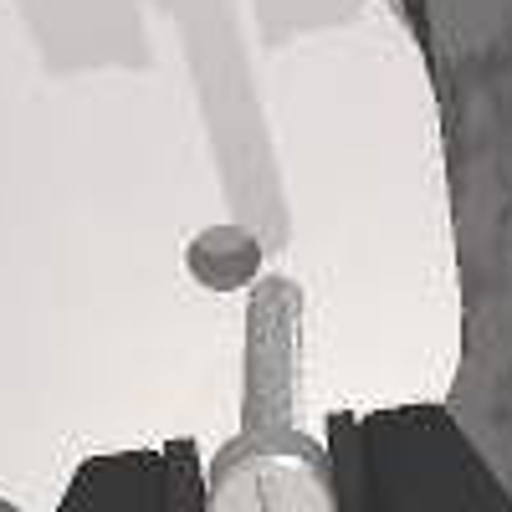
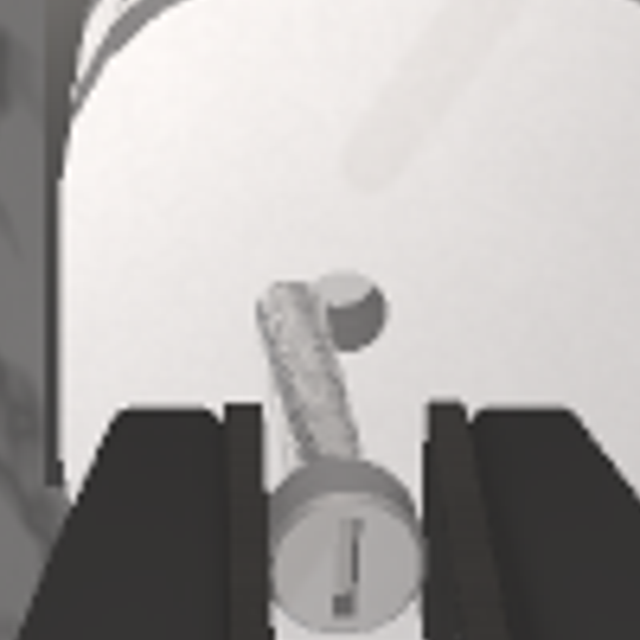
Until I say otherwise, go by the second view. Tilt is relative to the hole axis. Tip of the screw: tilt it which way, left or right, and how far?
3° to the right

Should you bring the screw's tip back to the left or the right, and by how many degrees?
The right, 3°

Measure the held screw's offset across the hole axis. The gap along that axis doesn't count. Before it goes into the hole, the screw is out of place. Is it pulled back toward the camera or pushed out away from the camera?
Pulled back

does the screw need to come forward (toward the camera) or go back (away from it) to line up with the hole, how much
back, 2.2 mm

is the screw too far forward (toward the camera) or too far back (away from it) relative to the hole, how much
too far forward, 2.2 mm

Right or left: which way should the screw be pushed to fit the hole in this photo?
It should be pushed to the right.
